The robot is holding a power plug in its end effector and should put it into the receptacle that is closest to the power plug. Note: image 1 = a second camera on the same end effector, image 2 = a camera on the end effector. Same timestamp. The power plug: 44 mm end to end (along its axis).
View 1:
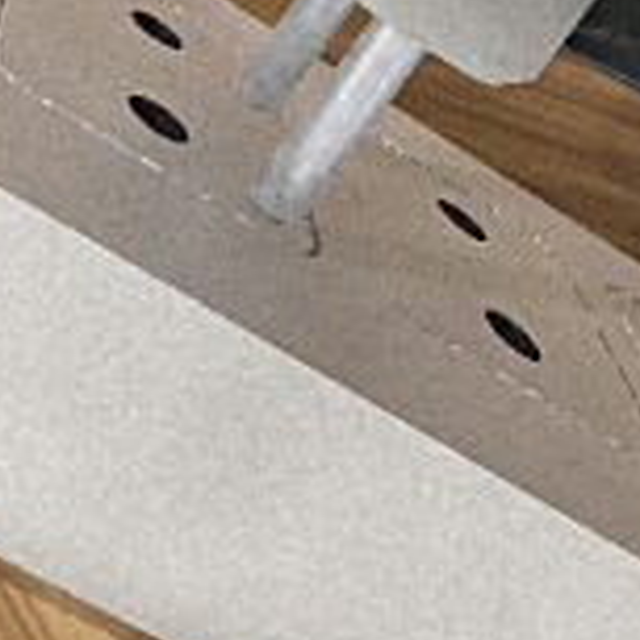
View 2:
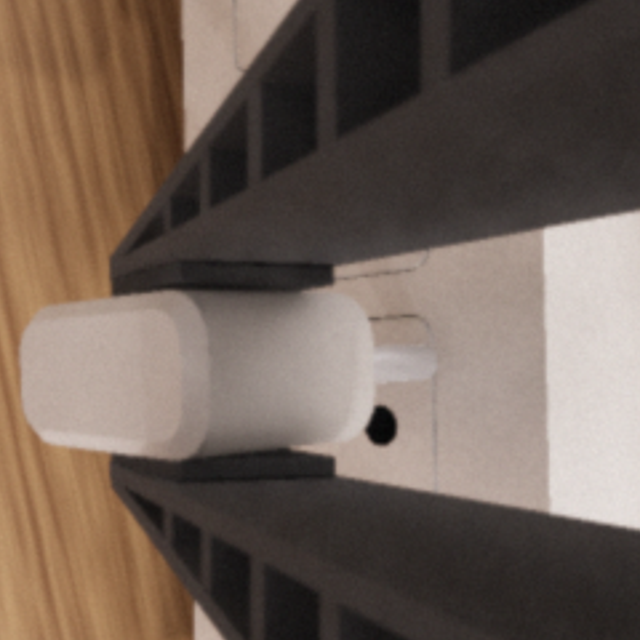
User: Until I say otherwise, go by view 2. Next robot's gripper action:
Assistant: Shift the power plug 0.82 cm down in the image and 0.90 cm farther from the camera. Then push it straight in.
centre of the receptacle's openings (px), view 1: (157, 70)
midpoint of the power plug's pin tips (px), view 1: (262, 150)
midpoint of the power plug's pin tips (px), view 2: (364, 362)
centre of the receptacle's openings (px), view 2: (326, 422)
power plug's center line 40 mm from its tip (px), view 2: (120, 374)
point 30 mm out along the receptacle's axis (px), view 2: (159, 433)
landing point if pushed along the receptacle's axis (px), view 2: (373, 362)
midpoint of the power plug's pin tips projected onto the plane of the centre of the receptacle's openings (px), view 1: (248, 169)
